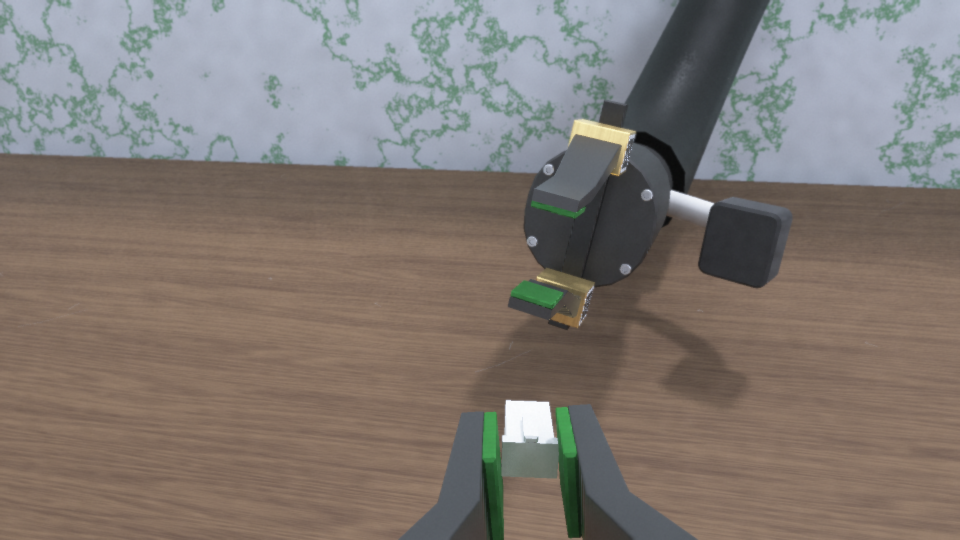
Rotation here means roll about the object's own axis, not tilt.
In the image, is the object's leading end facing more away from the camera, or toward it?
away
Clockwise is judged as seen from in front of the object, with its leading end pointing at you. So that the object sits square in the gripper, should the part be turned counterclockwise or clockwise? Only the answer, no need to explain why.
clockwise
